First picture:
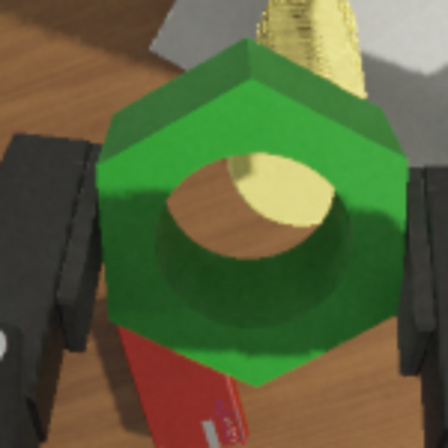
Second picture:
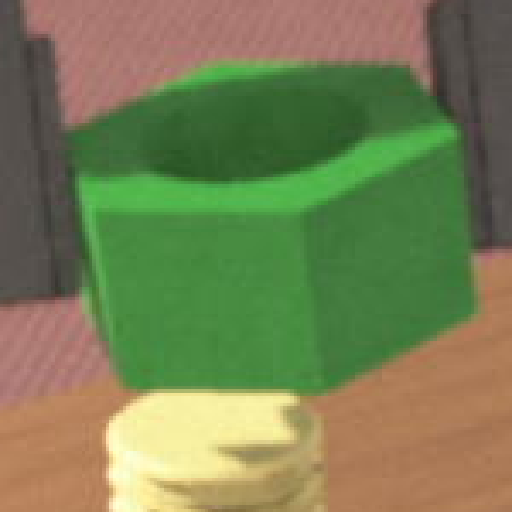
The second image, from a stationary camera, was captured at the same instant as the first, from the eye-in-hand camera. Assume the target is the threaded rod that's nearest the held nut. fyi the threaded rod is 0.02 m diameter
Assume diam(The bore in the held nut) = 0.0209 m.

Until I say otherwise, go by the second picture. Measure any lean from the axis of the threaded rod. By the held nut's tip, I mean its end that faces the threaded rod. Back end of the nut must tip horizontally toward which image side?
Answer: Right
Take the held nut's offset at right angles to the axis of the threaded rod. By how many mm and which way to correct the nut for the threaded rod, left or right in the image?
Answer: 6.1 mm left
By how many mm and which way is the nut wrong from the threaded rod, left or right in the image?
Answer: 6.1 mm right
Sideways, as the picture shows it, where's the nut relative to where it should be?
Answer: Too far right
